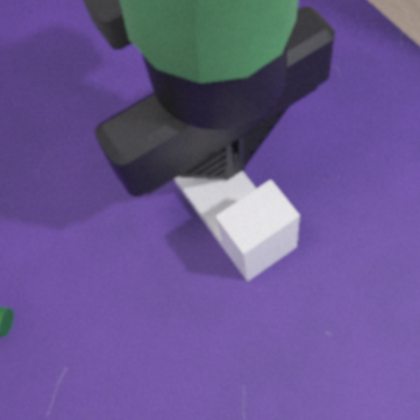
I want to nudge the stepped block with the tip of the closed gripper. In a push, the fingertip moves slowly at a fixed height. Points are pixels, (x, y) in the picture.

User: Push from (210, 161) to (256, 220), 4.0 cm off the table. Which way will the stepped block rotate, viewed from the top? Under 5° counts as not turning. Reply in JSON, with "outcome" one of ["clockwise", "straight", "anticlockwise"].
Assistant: {"outcome": "straight"}
